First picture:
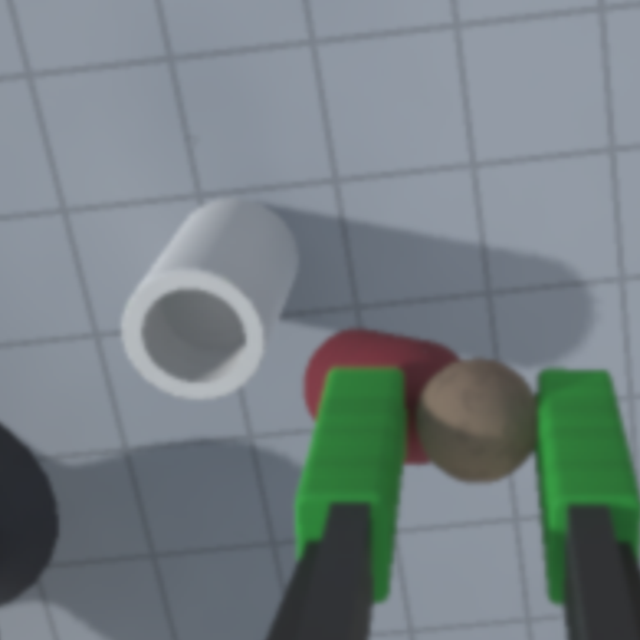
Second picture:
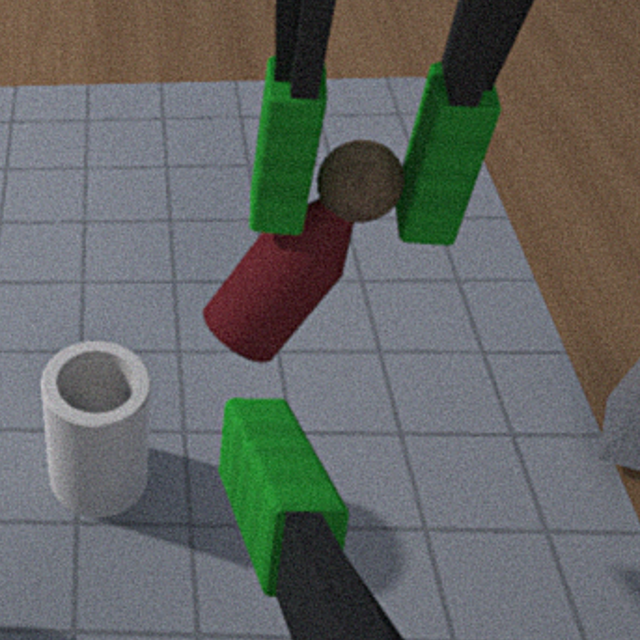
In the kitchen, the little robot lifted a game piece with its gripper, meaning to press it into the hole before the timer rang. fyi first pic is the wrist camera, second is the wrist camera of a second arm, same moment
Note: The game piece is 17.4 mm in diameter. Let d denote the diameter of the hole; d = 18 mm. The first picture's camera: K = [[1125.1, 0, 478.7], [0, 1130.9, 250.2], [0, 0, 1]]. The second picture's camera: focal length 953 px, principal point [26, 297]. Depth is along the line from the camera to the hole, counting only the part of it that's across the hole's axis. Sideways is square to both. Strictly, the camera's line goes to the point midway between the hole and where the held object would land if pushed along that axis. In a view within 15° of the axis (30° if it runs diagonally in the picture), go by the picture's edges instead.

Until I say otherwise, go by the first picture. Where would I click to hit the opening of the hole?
[193, 336]
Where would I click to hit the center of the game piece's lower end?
[354, 383]
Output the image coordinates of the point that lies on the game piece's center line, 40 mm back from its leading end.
[479, 420]
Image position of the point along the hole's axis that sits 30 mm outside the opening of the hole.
[146, 423]
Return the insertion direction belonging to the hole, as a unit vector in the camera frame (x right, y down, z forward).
[0.00, -0.36, 0.93]
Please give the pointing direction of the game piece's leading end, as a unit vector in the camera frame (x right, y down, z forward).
[-0.49, -0.02, 0.87]
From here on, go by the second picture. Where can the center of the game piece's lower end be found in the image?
[236, 334]
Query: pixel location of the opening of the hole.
[95, 381]
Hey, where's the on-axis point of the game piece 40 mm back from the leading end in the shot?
[360, 180]
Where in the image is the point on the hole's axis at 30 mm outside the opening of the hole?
[93, 289]
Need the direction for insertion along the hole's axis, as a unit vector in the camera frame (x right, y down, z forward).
[0.07, 0.69, 0.72]
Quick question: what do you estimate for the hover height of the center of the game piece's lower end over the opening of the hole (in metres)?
0.019 m
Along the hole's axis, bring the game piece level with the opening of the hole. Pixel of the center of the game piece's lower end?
[228, 391]
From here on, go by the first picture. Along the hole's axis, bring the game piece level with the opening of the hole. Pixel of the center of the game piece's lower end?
[365, 332]
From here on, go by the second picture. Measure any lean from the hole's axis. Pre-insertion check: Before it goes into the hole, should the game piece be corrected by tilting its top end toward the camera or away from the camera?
Its top end should be tilted 19° toward the camera.
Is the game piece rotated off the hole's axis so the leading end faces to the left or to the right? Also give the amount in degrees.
left, 30°
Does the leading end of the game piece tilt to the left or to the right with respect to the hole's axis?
left
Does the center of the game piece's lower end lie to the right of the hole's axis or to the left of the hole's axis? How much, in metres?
right, 0.030 m
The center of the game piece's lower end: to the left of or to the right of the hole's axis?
right
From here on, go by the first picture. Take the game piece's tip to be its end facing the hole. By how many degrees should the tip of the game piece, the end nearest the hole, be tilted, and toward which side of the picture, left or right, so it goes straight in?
20° to the right
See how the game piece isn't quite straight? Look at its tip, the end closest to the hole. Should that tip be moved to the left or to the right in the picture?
Right
